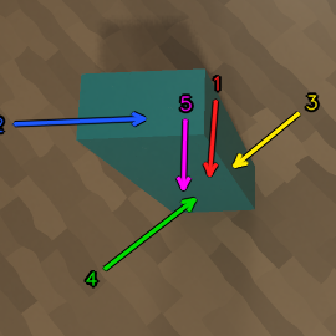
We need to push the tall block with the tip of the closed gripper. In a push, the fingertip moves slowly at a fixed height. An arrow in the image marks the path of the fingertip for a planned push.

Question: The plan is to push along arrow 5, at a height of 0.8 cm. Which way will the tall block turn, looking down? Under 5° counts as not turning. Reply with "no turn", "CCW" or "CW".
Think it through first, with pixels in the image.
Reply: The push goes from (185, 120) to (183, 188).
In the image, it goes mostly down.
The center of mass is at (186, 155). Projected to the push's height, it's at (211, 185).
The push's line passes left of the center of mass.
Pushing down, left of the center of mass, turns it counterclockwise.
Answer: CCW
